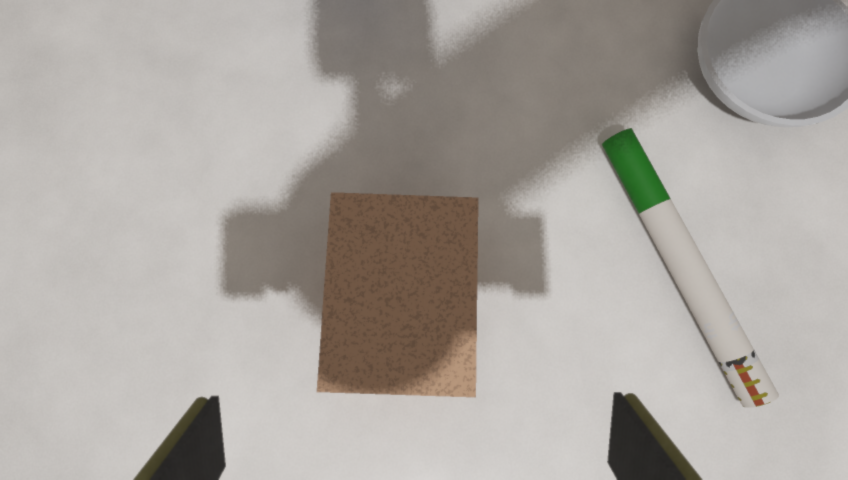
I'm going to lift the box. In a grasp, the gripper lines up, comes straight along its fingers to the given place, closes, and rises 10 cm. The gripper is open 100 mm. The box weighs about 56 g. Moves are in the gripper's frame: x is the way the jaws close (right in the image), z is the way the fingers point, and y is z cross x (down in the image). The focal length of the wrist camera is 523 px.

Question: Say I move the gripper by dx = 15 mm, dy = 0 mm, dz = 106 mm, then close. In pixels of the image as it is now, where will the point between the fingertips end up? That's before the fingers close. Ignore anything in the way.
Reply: (450, 294)

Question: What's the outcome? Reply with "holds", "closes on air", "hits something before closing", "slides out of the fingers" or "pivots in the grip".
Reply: hits something before closing

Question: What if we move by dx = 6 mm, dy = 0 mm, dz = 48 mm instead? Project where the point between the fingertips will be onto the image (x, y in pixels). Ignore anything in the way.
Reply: (433, 348)

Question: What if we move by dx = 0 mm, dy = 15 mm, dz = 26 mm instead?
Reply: (417, 423)
